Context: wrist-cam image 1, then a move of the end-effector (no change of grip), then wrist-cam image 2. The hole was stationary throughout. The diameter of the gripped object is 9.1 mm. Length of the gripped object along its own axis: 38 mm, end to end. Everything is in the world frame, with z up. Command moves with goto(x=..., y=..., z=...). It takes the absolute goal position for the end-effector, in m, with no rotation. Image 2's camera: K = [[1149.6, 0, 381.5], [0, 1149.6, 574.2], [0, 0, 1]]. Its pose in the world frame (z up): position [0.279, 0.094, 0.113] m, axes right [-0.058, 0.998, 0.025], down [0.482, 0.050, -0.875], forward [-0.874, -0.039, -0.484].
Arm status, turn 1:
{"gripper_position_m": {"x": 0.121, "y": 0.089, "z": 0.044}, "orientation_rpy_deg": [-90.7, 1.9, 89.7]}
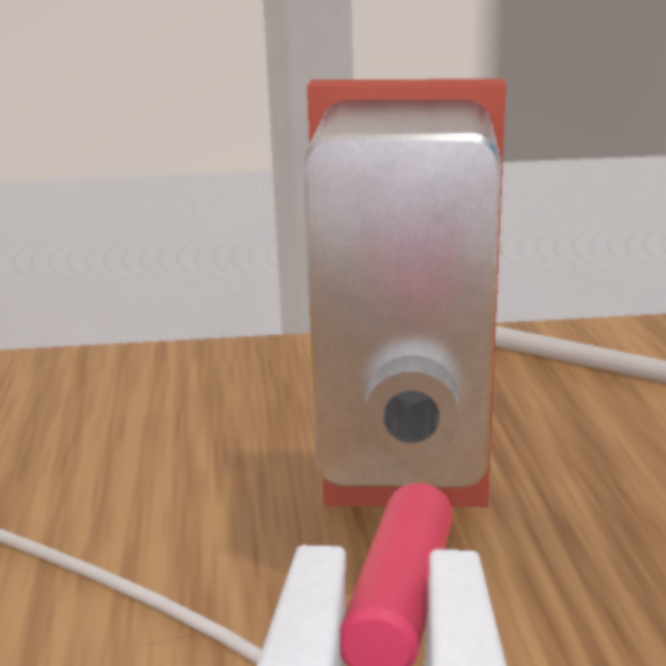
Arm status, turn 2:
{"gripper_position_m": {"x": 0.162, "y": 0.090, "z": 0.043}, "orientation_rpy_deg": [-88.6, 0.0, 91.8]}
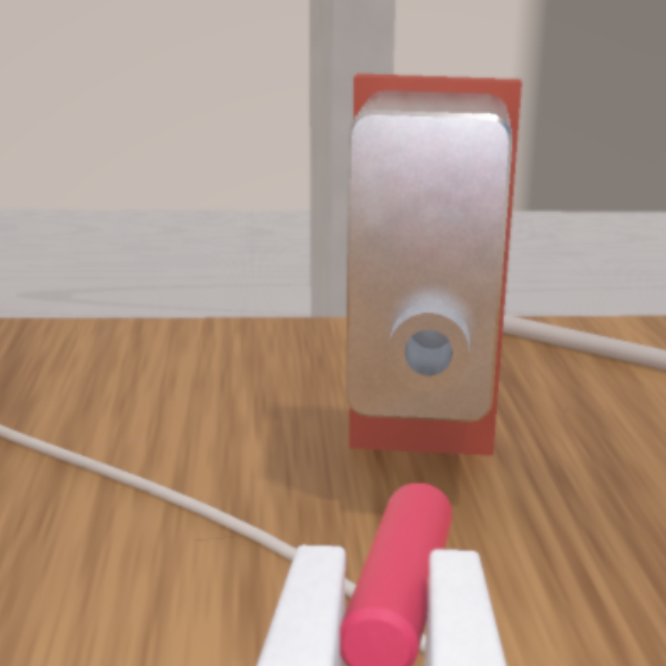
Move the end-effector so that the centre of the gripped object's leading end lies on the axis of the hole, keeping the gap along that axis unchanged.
goto(x=0.162, y=0.088, z=0.039)
